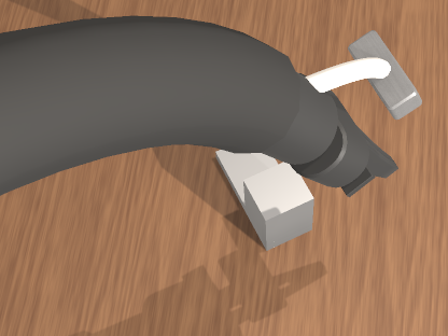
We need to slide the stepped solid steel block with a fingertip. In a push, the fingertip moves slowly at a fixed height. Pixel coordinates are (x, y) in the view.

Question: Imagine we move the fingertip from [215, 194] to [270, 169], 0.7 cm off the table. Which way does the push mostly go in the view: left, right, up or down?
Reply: right

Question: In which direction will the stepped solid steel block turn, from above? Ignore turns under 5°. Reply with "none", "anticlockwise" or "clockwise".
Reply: clockwise
